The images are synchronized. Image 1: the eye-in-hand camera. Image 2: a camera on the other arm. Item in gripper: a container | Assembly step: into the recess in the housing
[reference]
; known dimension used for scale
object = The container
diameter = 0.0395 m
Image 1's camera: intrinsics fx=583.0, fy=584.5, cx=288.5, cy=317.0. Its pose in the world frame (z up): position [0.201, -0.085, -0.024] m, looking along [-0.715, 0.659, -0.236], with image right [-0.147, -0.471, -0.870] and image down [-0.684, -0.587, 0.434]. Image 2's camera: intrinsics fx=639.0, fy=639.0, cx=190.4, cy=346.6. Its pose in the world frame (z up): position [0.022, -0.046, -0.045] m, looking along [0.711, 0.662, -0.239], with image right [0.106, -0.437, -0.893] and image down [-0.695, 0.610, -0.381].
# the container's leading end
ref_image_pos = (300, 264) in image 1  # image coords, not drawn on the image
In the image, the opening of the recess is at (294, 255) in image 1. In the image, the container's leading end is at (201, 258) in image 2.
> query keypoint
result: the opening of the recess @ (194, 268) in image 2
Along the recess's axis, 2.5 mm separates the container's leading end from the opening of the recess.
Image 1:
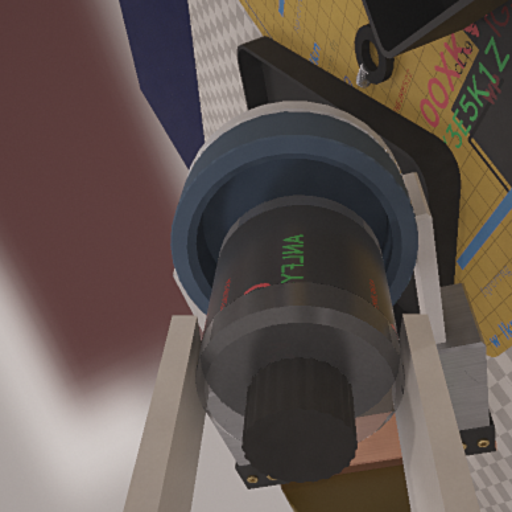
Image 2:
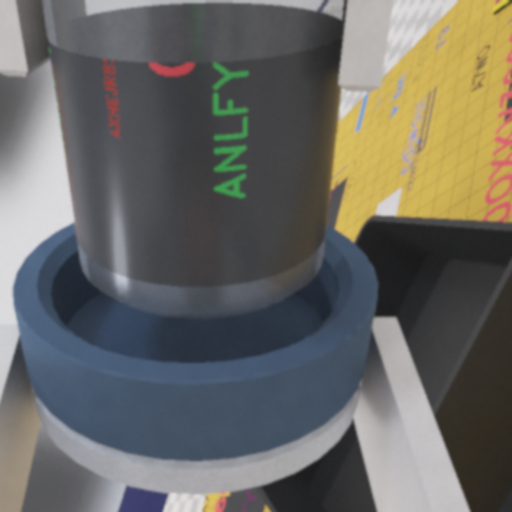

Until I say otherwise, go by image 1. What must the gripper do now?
It's lined up and straight, so slide it straight in.

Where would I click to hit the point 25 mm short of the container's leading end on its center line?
(300, 331)

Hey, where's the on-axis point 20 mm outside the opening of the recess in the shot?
(293, 305)

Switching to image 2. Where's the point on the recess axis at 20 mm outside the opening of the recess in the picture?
(192, 152)

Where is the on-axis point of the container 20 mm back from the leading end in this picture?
(199, 138)

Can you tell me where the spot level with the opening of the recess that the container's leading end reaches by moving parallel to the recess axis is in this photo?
(201, 272)

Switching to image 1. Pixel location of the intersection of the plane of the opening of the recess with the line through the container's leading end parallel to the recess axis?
(300, 259)

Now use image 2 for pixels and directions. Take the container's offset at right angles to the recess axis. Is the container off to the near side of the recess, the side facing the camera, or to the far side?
near

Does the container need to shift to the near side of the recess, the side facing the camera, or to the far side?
far
